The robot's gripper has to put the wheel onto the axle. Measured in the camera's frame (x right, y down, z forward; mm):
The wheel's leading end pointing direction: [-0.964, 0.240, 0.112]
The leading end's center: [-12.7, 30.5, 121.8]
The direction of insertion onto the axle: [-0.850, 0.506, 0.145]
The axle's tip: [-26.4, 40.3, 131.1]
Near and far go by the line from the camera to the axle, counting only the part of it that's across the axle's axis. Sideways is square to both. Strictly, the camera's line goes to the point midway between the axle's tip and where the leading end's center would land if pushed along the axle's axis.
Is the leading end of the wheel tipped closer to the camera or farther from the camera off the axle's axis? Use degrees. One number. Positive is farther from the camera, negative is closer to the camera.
-5

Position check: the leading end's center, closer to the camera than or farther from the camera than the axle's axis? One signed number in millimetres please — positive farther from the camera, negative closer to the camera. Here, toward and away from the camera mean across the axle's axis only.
-7

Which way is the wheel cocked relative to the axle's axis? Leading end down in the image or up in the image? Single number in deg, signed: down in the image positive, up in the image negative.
-16
